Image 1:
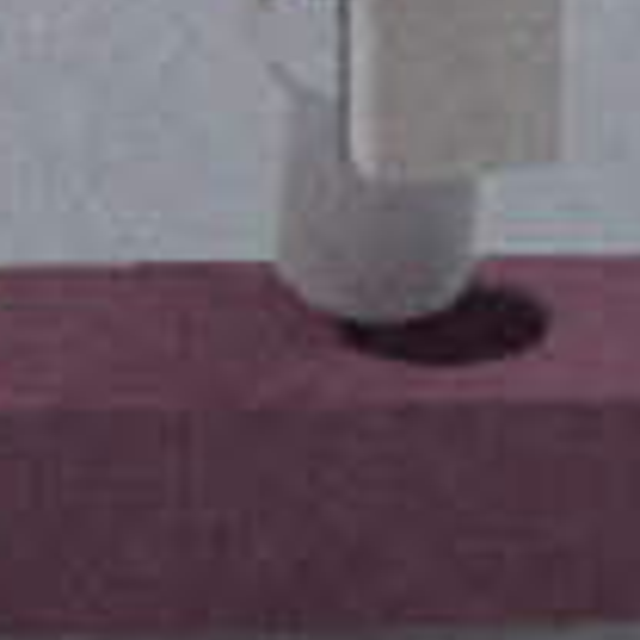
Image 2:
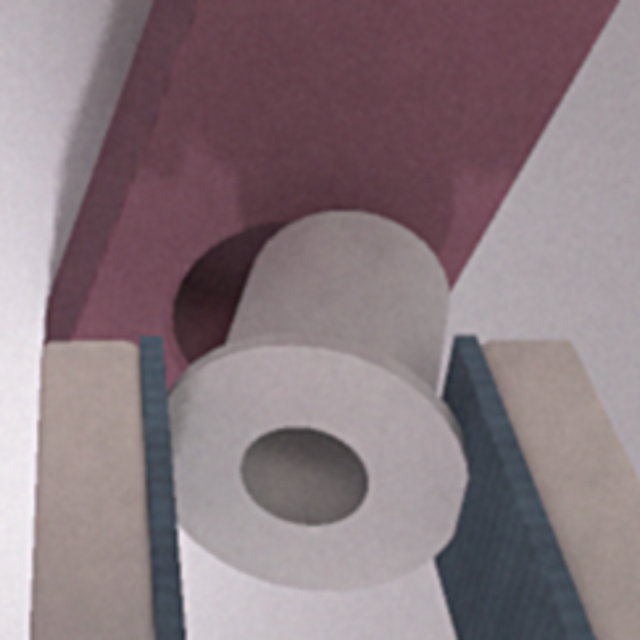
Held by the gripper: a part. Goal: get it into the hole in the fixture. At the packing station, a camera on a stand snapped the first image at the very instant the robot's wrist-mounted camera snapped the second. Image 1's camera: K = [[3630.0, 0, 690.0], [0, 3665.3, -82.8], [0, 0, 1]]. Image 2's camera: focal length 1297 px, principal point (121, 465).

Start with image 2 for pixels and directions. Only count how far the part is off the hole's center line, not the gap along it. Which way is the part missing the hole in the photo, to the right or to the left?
It's missing it to the right.

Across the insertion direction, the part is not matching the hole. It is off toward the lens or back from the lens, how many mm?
Toward the lens, 4 mm.

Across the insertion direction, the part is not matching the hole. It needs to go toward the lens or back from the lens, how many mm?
Back from the lens, 4 mm.

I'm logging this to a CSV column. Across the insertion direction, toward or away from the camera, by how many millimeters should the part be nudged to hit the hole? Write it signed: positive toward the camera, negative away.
-4

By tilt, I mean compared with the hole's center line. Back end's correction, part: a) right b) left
a

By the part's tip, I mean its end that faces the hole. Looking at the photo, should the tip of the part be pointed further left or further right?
It should be pointed further left.

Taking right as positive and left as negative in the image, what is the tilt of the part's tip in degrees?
16°
